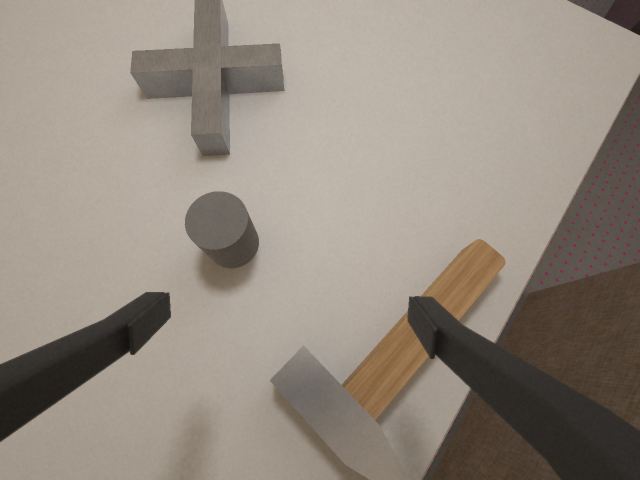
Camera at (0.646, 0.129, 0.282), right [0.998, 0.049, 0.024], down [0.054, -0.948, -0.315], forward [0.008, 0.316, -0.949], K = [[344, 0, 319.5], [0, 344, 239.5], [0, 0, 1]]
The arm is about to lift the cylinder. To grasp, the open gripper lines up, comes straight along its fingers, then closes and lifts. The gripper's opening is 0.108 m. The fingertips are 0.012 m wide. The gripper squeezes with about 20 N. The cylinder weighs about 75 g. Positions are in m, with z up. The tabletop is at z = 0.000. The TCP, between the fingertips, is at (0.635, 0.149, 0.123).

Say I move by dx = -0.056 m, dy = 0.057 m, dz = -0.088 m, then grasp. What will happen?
It's held firmly, and lifts cleanly.

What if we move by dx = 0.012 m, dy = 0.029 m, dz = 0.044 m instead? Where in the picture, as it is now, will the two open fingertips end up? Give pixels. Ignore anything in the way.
(170, 208) and (469, 214)

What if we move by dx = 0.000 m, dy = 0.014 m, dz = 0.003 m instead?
(174, 272) and (408, 276)
